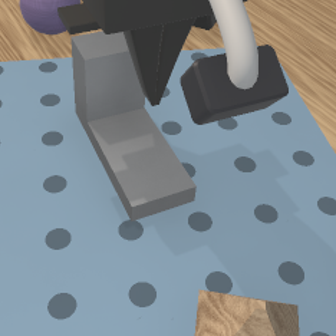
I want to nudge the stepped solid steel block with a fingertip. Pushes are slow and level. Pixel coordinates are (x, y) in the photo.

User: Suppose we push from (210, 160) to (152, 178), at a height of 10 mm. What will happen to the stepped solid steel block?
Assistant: It slides, and turns clockwise by about 20° (seen from above).
